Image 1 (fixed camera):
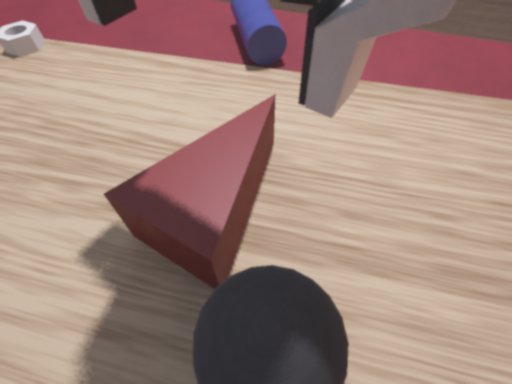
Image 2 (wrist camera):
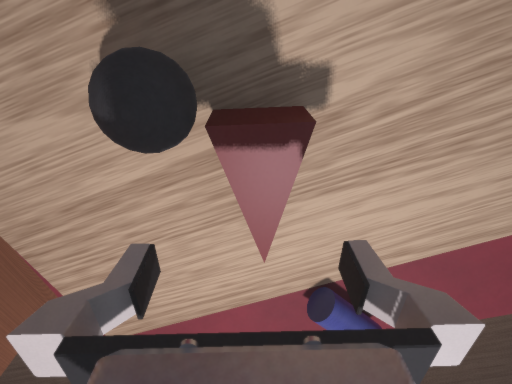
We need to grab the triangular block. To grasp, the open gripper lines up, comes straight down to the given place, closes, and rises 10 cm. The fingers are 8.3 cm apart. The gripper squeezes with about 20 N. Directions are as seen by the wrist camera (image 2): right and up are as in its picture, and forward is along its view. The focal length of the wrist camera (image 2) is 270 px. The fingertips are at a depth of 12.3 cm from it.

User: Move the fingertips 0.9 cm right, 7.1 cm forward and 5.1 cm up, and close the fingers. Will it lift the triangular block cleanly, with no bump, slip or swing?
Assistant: Yes.

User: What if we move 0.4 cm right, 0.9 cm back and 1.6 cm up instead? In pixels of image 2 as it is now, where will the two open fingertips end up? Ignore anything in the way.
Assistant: [160, 225] and [357, 223]

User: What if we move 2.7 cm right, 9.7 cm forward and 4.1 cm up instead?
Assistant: [235, 177] and [337, 176]
